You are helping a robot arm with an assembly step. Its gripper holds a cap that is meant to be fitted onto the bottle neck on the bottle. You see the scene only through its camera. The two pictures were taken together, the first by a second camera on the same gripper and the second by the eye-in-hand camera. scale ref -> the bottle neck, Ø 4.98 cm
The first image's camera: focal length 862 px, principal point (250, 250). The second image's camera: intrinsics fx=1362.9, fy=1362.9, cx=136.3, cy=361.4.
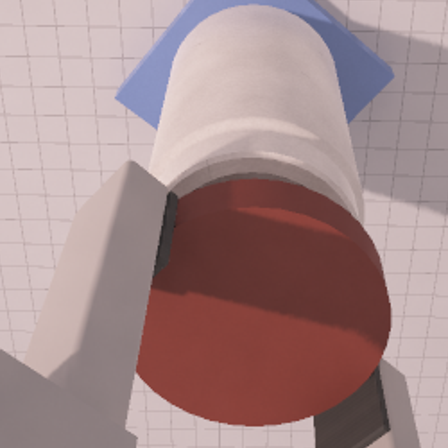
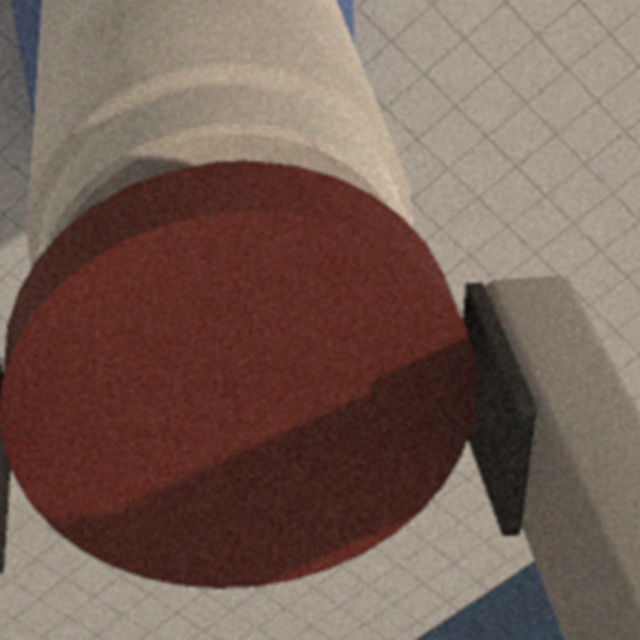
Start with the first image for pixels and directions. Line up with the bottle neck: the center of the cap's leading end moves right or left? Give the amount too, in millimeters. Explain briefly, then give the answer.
Leading end at (254, 293), bottle neck at (252, 253)
Gap along the axis ≈ 13.9 mm
Pushed straight on, it lands at (254, 257)
Its miss has a component of 2.1 px right
Scale that way ≈ 4.44 px/mm
Offset = 2.1 / 4.44 = 0.5 mm
So: Left, 0.5 mm
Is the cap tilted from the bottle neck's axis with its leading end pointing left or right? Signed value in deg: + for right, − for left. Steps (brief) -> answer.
Leading end at (254, 293)
10 mm back along its center line: (254, 321)
If it were straight, that would be at (254, 321)
The difference has a component of 0.0 px left
At about 4.95 px/mm, that's 0.0 / 4.95 = 0.0 mm
Its tail end leans asin(0.0 / 10) = 0° that way
So: 0
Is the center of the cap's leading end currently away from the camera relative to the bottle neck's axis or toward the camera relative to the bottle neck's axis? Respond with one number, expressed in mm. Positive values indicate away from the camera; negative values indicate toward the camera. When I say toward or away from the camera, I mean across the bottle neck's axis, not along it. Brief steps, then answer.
The first image: leading end at (254, 293), bottle neck at (252, 253)
The second image: leading end at (230, 360), bottle neck at (229, 300)
Let g be the gap along the axis, d the offset away from the first image's camera, and s the offset to the right in the first image
s ≈ 0.5 mm
In the first image it looks 8.4 mm out along the axis: 0.54 g + 0.84 d = 8.4
In the second image it looks 7.3 mm out along the axis: 0.56 g - 0.66 d + 0.5 s = 7.3
Solving: g = 13.9 mm, d = 1.1 mm
So: 1.1
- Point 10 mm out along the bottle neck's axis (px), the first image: (252, 278)
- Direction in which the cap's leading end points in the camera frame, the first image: [0.01, -0.54, 0.84]
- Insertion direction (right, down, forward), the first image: [0.01, -0.54, 0.84]
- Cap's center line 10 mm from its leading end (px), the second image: (237, 411)
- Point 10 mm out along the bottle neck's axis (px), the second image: (236, 344)
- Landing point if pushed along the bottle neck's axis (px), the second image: (220, 298)
